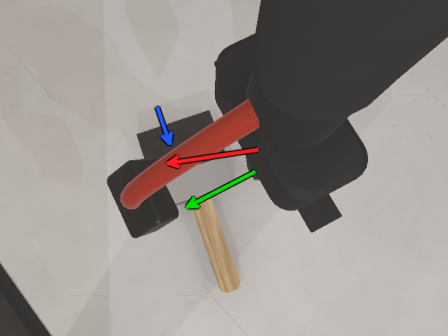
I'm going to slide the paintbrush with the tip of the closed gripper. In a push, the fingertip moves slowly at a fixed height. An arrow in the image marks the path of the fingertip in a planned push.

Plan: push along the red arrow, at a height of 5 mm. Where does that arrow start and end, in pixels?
From (257, 149) to (168, 163)

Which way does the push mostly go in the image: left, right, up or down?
left

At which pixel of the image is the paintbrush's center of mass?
(194, 183)

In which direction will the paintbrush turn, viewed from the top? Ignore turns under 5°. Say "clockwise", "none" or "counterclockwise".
counterclockwise
